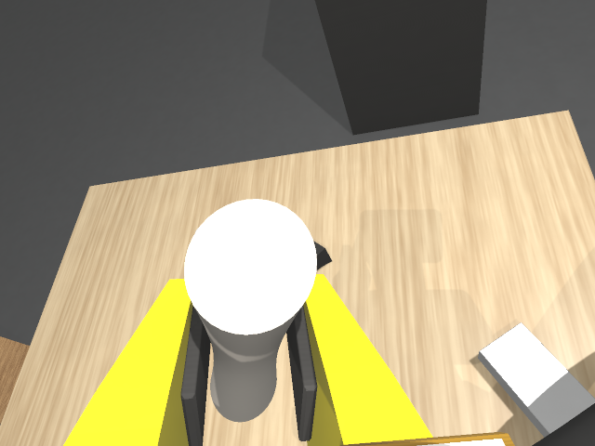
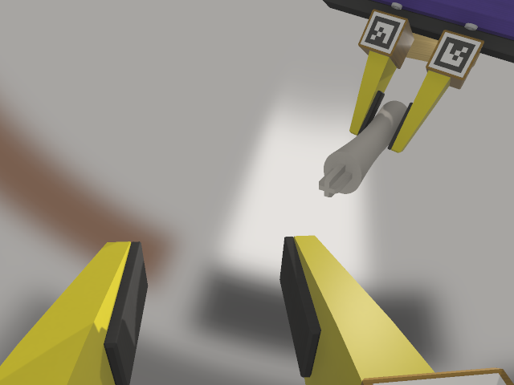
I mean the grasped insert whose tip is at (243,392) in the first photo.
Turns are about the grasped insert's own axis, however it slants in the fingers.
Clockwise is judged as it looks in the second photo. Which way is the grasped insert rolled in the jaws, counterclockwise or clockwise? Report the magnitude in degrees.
14 deg counterclockwise
